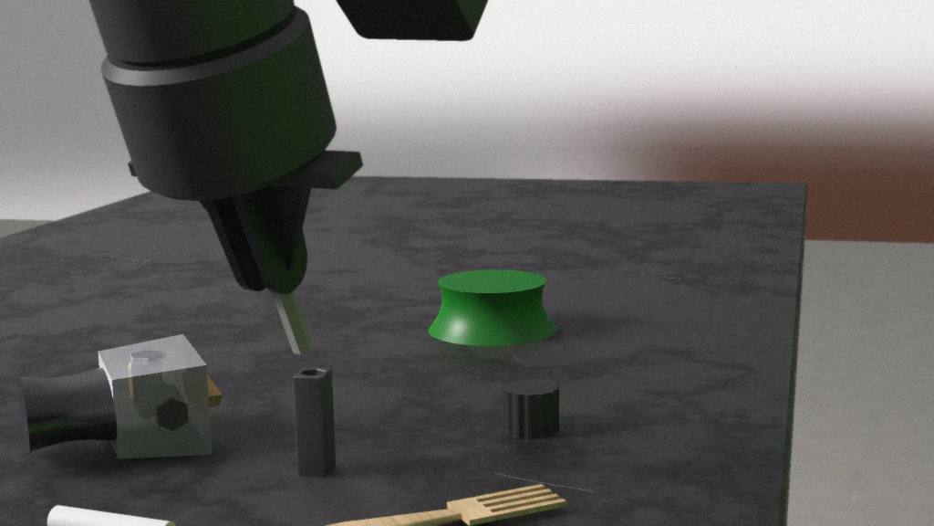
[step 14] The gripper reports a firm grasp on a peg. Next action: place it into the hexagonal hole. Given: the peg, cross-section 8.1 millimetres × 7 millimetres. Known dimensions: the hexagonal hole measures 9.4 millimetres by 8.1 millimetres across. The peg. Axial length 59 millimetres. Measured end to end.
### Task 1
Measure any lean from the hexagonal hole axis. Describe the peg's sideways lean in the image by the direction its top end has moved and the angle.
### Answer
Left, 15°
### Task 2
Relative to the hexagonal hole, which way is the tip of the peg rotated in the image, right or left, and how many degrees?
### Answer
Right, 15 degrees
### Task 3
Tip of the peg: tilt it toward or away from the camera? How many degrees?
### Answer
Toward, 12°
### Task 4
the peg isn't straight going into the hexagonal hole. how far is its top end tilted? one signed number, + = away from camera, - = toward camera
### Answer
-12°
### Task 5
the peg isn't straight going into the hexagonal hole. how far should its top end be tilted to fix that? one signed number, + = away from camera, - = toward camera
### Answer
+12°
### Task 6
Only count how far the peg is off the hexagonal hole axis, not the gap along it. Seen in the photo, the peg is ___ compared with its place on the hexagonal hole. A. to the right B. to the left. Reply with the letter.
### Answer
B
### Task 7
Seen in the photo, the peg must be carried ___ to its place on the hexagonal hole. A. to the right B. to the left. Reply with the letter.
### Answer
A
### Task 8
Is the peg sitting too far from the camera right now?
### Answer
No
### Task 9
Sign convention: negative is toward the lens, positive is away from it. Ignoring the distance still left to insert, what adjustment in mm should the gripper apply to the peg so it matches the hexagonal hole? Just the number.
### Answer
2.2
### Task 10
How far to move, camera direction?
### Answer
2.2 mm away from the camera.
